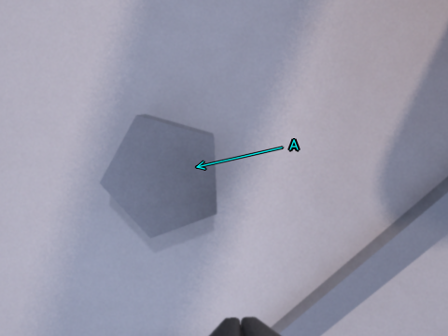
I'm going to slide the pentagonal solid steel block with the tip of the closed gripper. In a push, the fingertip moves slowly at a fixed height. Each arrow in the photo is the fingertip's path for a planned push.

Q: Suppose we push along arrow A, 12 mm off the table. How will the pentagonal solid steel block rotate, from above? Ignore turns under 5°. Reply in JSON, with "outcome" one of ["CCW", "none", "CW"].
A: {"outcome": "none"}

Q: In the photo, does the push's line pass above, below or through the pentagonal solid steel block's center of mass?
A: Through it

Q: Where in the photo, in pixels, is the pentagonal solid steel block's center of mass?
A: [166, 174]
